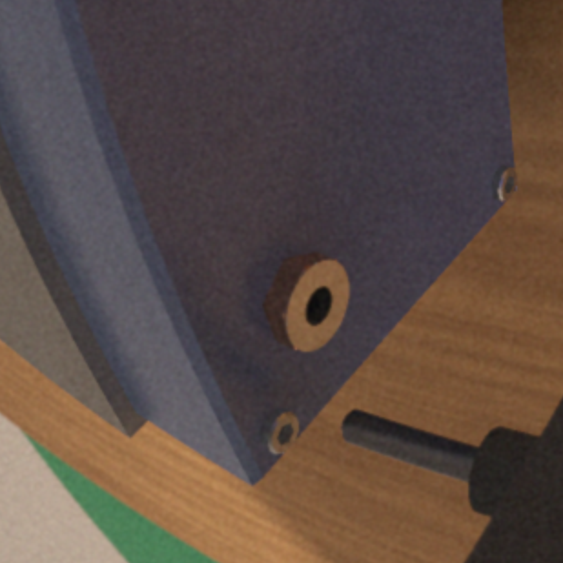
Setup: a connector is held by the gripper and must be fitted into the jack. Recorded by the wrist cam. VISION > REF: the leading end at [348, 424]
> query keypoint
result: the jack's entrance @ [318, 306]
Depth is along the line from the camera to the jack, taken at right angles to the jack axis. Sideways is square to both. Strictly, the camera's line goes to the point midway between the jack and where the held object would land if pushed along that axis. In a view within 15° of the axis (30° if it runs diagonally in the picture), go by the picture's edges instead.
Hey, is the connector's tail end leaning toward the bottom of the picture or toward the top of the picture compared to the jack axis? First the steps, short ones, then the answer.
Leading end at [348, 424]
10 mm back along its center line: [424, 449]
If it were straight, that would be at [422, 458]
The difference has a component of 9.3 px toward the top of the picture
At about 9.16 px/mm, that's 9.3 / 9.16 = 1.0 mm
Its tail end leans asin(1.0 / 10) = 6° that way, so its leading end points toward the bottom of the picture
Answer: Up
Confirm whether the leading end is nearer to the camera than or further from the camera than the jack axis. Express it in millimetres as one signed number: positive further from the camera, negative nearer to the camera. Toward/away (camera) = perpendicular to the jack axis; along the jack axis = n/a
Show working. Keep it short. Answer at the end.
Leading end at [348, 424], jack at [318, 306]
Gap along the axis ≈ 3.4 mm
Pushed straight in, it lands at [325, 413]
Its miss has a component of 48.5 px further from the camera
Scale that way ≈ 5.13 px/mm
Offset = 48.5 / 5.13 = 9.5 mm
Answer: 9.5
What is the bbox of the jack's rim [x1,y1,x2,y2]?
[304, 286, 332, 325]
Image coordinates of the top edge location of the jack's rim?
[327, 287]
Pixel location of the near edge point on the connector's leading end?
[342, 422]
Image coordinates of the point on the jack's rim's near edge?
[307, 299]
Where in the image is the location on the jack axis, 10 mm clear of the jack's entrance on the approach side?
[393, 337]
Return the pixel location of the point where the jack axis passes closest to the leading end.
[343, 316]
